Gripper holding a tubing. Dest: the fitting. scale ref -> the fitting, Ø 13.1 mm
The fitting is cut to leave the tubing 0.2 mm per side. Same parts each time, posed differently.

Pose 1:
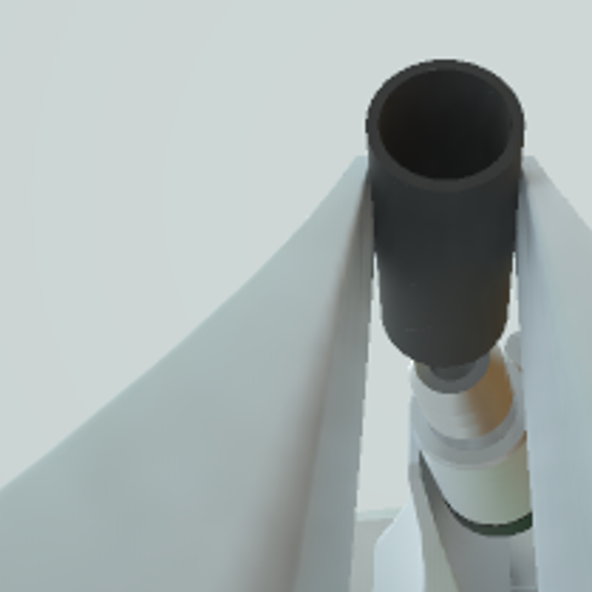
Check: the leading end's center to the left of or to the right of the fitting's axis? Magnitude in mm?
right, 1.3 mm
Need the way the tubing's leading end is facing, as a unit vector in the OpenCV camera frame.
[-0.02, 0.52, 0.85]
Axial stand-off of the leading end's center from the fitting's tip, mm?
9.9 mm

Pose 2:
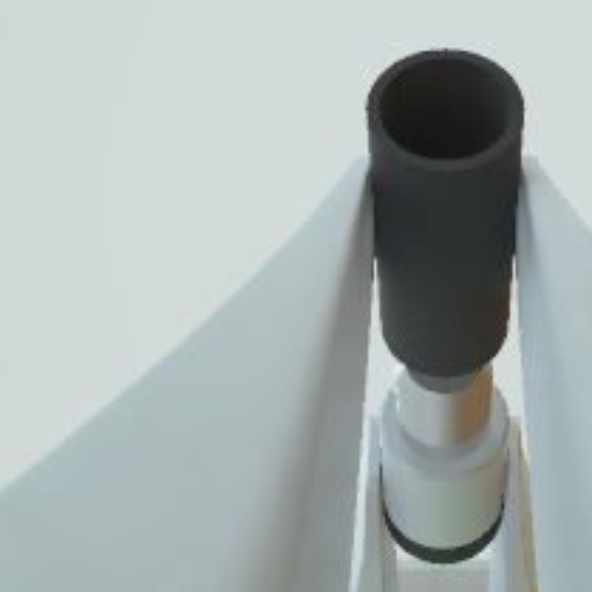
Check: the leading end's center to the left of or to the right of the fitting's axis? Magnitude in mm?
0.0 mm
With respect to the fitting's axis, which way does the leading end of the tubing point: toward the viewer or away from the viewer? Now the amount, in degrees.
0°
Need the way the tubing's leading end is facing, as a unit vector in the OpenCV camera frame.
[-0.02, 0.59, 0.81]
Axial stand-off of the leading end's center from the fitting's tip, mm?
9.0 mm

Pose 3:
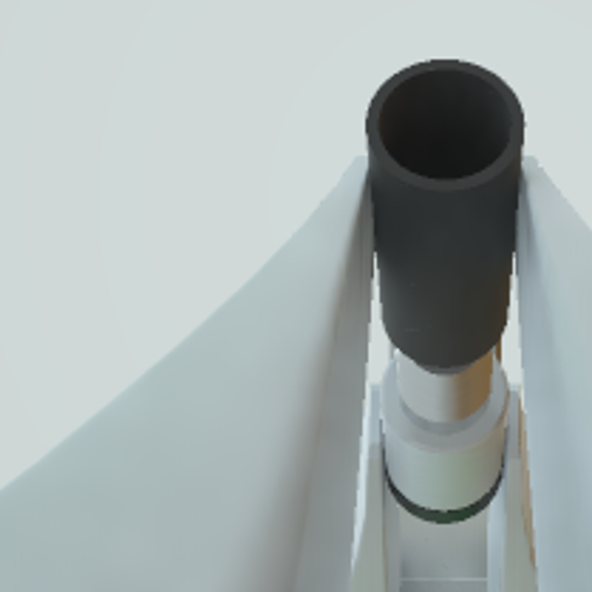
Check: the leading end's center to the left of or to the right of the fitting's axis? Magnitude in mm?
0.0 mm
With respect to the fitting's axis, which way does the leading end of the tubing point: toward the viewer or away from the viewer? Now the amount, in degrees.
0°
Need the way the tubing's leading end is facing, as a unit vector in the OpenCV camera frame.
[-0.02, 0.52, 0.85]
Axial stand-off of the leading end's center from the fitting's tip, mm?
8.2 mm

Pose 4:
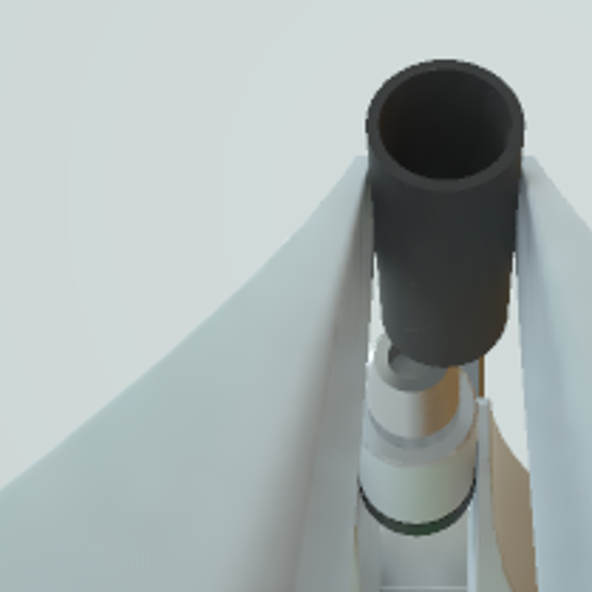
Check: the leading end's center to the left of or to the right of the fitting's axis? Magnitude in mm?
right, 4.3 mm
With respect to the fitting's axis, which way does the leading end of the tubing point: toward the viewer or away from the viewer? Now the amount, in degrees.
0°
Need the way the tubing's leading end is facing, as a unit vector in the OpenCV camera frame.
[-0.02, 0.52, 0.85]
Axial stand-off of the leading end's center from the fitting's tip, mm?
11.5 mm

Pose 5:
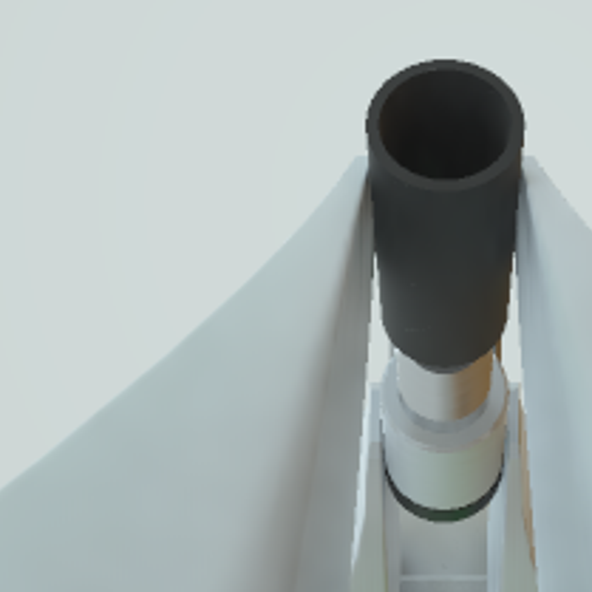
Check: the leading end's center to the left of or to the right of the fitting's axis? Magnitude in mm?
0.0 mm
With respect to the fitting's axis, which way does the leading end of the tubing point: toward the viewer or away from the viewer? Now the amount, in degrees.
0°
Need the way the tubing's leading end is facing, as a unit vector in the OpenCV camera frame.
[-0.02, 0.52, 0.85]
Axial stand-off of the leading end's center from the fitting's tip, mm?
8.2 mm

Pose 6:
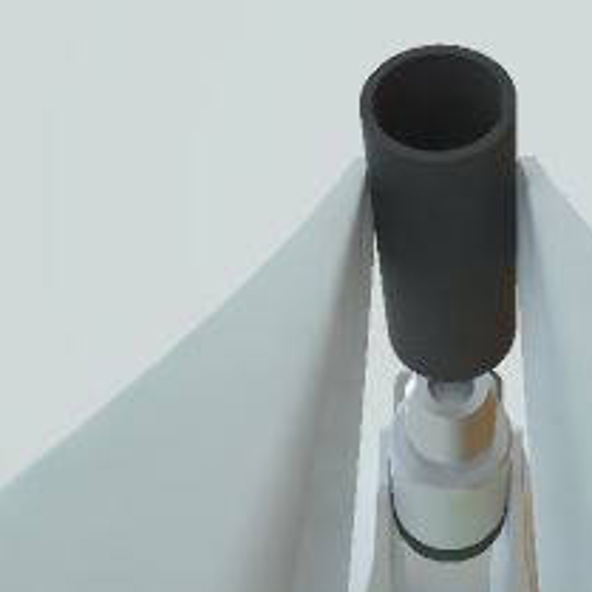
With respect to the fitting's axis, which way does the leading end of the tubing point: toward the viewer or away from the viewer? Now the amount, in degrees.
toward, 5°
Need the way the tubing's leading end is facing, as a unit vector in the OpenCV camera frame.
[0.02, 0.62, 0.78]
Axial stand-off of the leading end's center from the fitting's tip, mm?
20.8 mm
